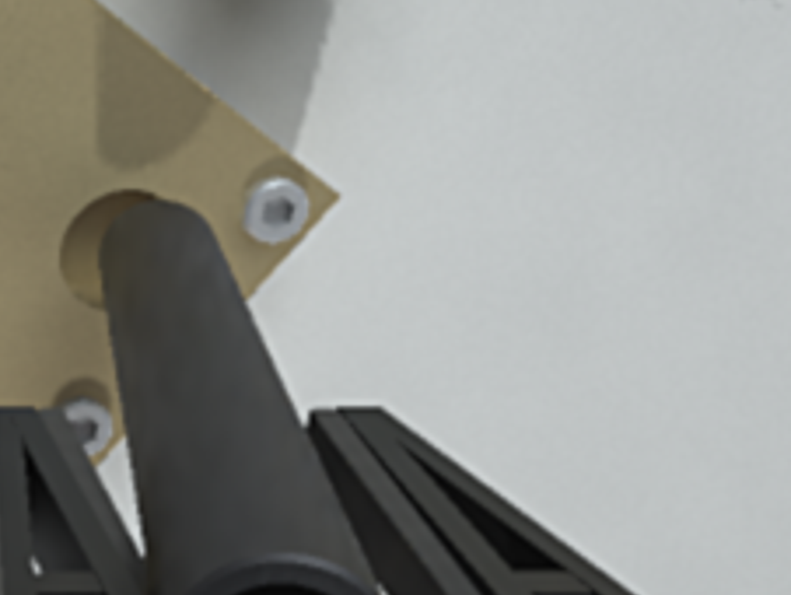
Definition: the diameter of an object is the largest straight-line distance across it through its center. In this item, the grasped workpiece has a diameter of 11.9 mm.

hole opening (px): (123, 251)
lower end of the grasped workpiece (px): (157, 256)
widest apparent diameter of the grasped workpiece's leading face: 121 px
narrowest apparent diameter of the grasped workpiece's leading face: 111 px
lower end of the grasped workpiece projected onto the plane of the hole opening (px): (128, 232)
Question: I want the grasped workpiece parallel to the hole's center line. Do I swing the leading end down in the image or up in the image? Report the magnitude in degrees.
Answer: 4° up
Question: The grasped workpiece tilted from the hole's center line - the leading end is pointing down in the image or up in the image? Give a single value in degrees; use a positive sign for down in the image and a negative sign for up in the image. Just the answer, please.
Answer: +4
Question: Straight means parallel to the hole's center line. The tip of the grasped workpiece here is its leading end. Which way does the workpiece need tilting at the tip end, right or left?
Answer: Left
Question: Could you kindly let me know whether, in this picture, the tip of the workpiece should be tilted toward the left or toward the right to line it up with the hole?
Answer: The tip should be tilted toward the left.
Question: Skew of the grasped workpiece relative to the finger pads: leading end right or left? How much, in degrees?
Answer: 16° right
